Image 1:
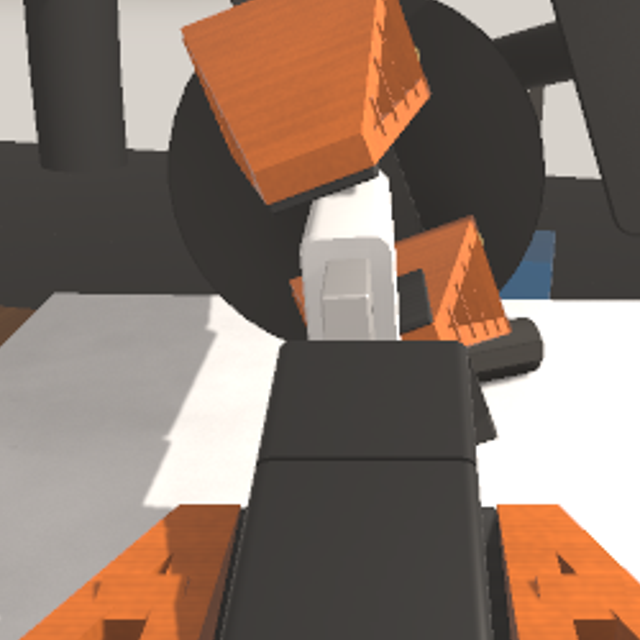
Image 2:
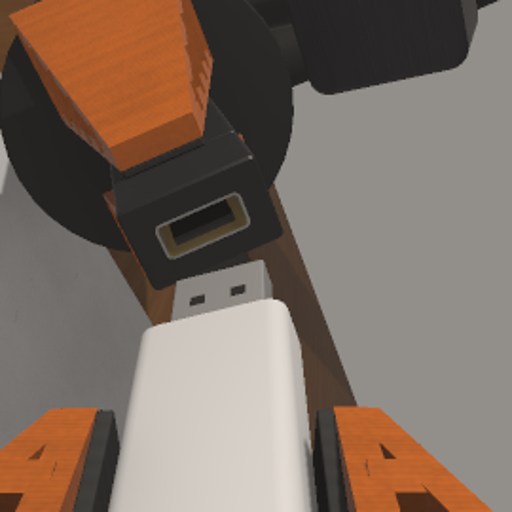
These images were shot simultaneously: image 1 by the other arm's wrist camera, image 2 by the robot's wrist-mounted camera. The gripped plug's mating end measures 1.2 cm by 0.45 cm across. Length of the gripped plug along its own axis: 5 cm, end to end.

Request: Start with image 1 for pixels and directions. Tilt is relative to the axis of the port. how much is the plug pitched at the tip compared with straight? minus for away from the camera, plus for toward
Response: +14°
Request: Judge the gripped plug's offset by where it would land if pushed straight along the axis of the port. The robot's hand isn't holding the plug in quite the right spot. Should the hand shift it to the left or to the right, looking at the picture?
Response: It should shift it to the right.
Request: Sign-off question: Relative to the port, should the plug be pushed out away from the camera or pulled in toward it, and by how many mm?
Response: In toward the camera, 0.6 mm
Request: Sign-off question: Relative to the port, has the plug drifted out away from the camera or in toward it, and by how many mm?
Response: Out away from the camera, 0.6 mm
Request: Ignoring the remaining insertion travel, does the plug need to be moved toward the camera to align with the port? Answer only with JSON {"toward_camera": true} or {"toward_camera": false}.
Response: {"toward_camera": true}
